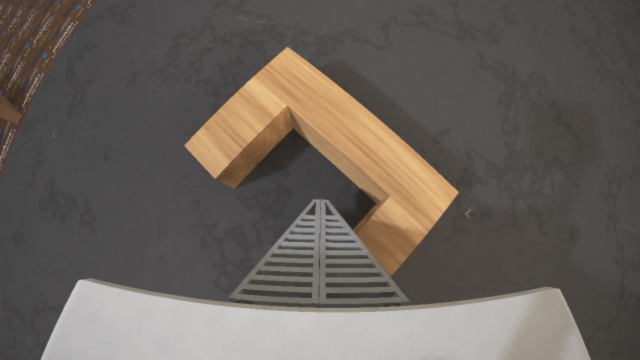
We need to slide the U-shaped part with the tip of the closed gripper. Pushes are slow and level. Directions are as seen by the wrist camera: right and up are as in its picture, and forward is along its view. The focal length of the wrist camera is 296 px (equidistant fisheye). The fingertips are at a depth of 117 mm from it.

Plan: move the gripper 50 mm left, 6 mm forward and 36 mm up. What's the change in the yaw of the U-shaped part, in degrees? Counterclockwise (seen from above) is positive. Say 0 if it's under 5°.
-11

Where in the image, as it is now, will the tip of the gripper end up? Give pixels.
(208, 121)

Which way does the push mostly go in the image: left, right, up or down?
left

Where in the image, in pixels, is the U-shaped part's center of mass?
(329, 164)

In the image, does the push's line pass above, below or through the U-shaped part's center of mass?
Below it

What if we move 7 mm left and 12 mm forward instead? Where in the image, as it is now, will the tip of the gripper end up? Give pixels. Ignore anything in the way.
(304, 201)
